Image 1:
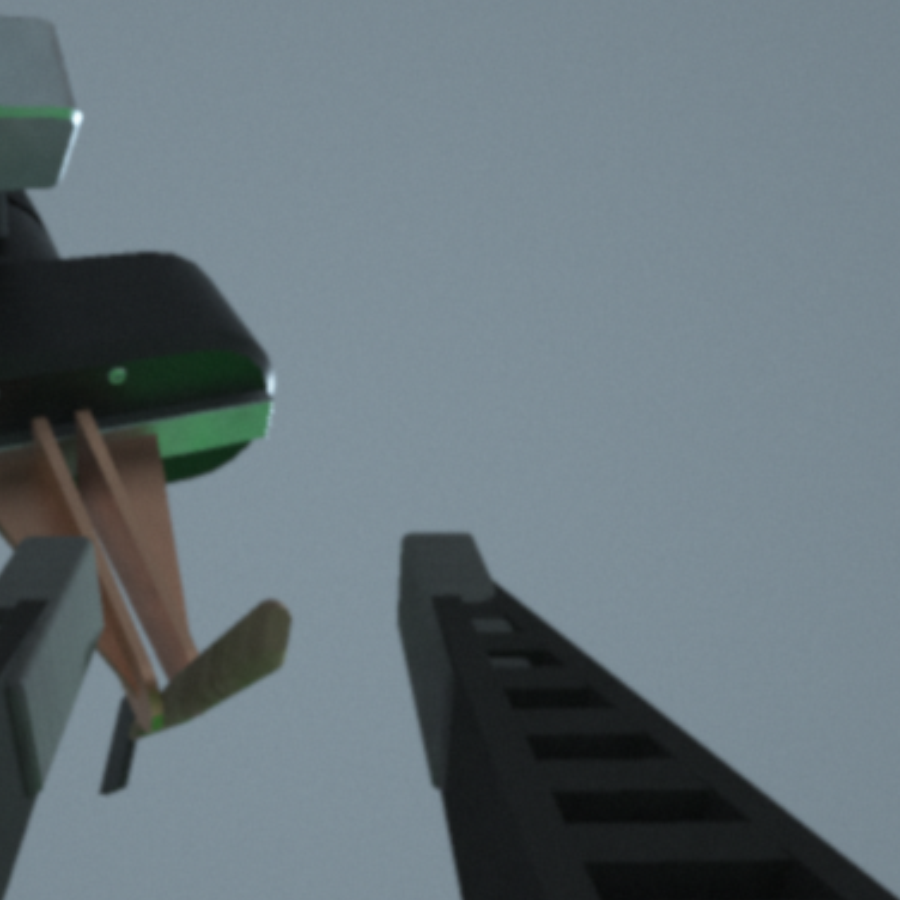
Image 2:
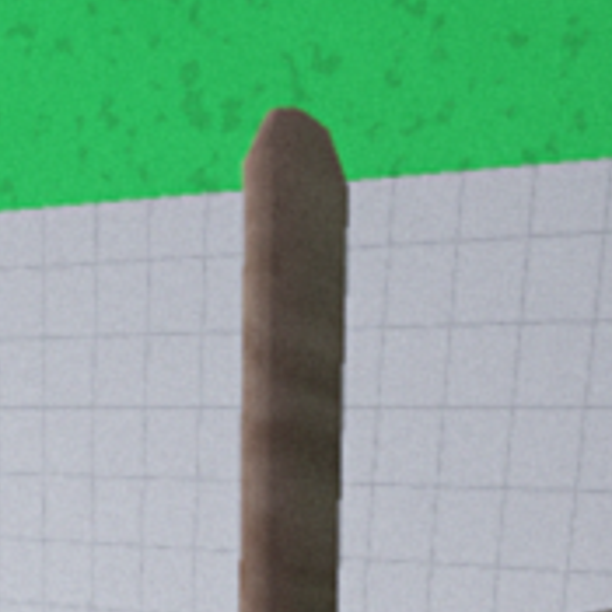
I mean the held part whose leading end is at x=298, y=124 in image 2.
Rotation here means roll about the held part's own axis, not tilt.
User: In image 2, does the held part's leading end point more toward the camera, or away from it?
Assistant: away

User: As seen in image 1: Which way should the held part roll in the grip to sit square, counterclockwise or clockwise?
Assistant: counterclockwise

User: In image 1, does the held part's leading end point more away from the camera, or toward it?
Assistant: toward

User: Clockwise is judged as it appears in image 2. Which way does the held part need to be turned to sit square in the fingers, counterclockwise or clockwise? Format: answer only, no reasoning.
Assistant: clockwise

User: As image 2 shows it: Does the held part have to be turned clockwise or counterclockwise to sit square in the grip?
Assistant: clockwise

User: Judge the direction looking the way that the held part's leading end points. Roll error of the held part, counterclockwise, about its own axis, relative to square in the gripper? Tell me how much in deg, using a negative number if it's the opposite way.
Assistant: 30
